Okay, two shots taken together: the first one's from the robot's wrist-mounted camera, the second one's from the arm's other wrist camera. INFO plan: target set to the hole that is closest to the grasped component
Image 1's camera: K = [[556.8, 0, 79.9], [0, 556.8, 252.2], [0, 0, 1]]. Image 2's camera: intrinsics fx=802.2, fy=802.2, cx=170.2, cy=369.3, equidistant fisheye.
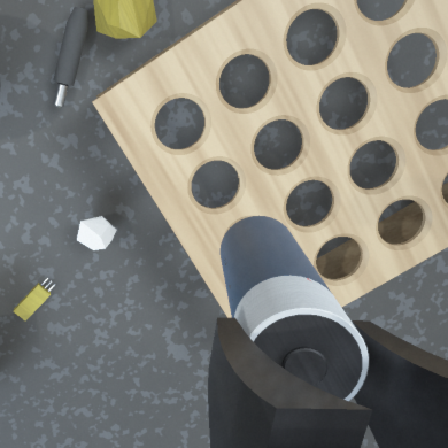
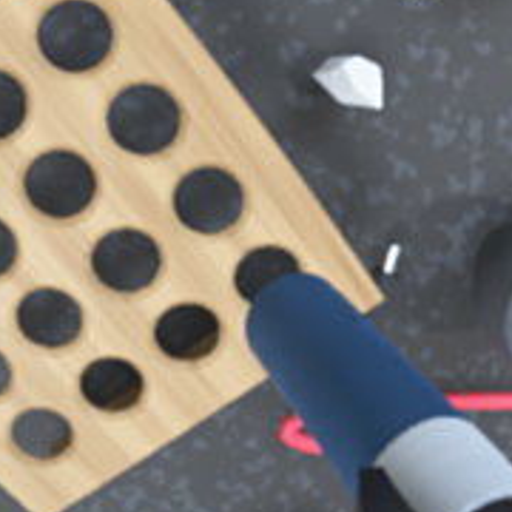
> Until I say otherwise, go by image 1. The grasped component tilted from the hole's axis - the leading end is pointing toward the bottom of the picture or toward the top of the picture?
Down

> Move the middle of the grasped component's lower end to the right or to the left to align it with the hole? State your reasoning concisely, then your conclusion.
Leading end at (256, 250), hole at (216, 185)
Gap along the axis ≈ 83.5 mm
Pushed straight in, it lands at (192, 189)
Its miss has a component of 23.8 px to the left
Scale that way ≈ 2.29 px/mm
Offset = 23.8 / 2.29 = 10.4 mm
Final answer: Right

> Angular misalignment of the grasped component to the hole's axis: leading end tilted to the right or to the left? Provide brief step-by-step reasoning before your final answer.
Leading end at (256, 250)
50 mm back along its center line: (284, 318)
If it were straight, that would be at (337, 327)
The difference has a component of 51.2 px to the left
At about 4.77 px/mm, that's 51.2 / 4.77 = 10.7 mm
Its rear end leans asin(10.7 / 50) = 12° that way, so its leading end points to the right
Final answer: Right

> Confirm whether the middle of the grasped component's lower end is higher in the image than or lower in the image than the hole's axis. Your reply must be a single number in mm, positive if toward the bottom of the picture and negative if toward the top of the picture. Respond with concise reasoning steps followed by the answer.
Leading end at (256, 250), hole at (216, 185)
Gap along the axis ≈ 83.5 mm
Pushed straight in, it lands at (192, 189)
Its miss has a component of 3.6 px toward the bottom of the picture
Scale that way ≈ 2.28 px/mm
Offset = 3.6 / 2.28 = 1.6 mm
Final answer: 1.6
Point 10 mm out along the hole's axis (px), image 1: (223, 190)
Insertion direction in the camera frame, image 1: [-0.03, -0.32, 0.95]
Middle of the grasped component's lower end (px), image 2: (293, 320)
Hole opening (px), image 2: (209, 203)
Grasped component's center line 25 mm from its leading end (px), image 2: (347, 383)
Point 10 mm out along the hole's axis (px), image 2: (211, 214)
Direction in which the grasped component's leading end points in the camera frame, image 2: [-0.25, -0.49, 0.84]
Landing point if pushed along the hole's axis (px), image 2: (244, 195)

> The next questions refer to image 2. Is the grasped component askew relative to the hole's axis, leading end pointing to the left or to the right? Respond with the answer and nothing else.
Left
